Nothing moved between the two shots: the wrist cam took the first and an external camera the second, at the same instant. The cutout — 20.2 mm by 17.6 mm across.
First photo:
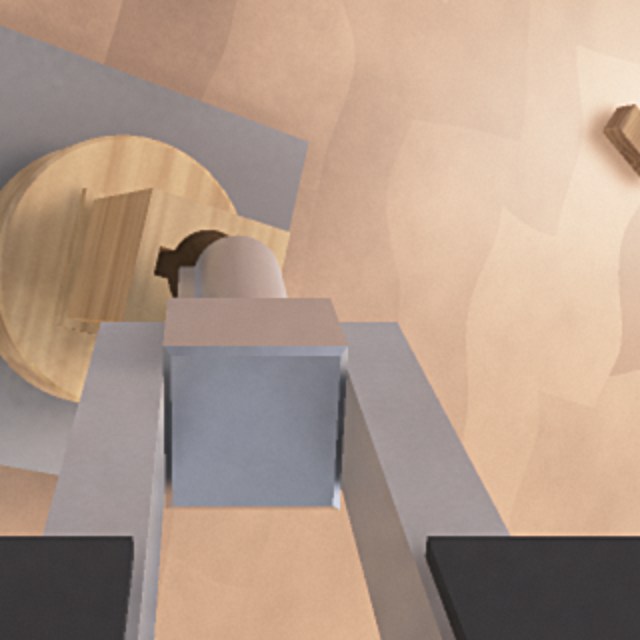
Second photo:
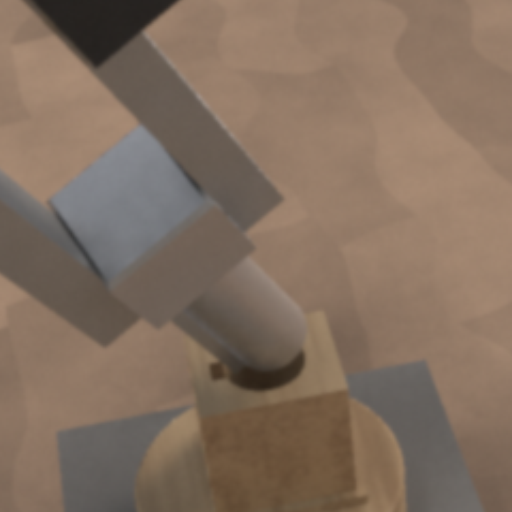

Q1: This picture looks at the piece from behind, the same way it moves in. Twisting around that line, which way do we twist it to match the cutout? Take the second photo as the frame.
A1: Clockwise.

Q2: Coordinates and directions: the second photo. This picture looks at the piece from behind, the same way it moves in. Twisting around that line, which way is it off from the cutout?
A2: Counterclockwise.

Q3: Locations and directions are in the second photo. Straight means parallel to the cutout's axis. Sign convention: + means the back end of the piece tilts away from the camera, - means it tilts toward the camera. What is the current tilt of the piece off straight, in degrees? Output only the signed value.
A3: -26

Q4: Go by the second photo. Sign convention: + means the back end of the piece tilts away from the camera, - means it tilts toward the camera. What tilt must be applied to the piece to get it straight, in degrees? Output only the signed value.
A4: +26

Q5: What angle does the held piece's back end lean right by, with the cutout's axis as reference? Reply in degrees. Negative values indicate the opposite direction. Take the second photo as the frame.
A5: -18

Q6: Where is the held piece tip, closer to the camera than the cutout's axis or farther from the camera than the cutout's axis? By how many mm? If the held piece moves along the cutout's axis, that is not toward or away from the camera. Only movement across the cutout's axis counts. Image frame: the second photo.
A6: Farther, 0.2 mm
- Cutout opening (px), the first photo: (209, 275)
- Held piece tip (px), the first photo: (237, 277)
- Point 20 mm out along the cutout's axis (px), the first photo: (261, 274)
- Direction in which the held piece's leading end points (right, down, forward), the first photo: [0.00, -0.36, 0.93]
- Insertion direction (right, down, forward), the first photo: [-0.45, -0.07, 0.89]
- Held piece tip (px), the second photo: (270, 333)
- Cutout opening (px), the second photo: (263, 362)
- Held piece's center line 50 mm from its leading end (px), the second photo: (171, 242)
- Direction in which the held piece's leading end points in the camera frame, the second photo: [0.29, 0.37, 0.88]
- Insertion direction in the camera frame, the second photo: [0.05, 0.78, 0.63]
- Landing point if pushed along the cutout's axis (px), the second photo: (273, 360)
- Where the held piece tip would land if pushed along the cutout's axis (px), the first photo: (218, 278)
